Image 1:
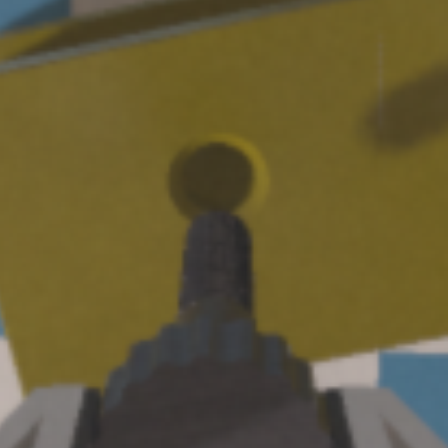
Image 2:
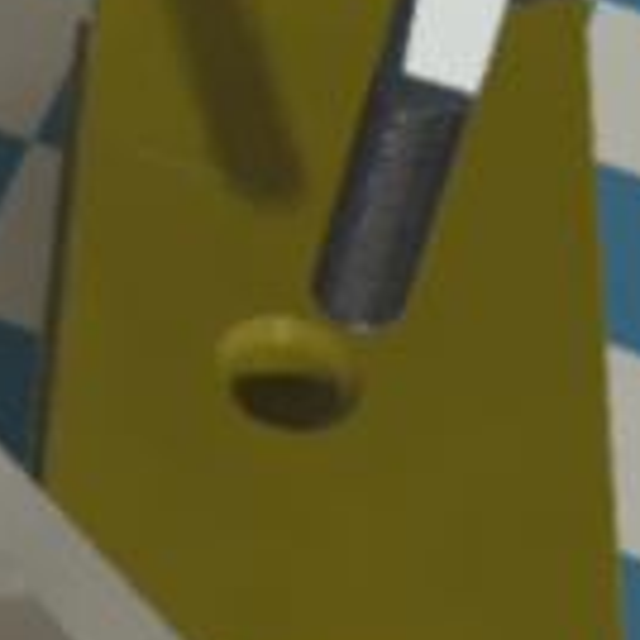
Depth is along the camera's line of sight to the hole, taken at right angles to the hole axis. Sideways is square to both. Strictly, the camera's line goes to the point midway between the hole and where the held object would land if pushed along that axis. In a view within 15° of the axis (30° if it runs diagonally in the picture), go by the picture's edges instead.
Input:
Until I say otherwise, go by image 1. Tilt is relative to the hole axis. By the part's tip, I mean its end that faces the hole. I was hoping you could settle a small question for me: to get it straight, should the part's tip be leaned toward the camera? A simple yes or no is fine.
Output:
No
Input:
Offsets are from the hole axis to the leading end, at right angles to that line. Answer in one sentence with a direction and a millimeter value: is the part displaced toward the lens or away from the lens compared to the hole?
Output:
It is displaced 4 mm away from the lens.
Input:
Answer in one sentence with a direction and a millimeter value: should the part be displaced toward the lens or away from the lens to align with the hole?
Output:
It should be displaced 4 mm toward the lens.
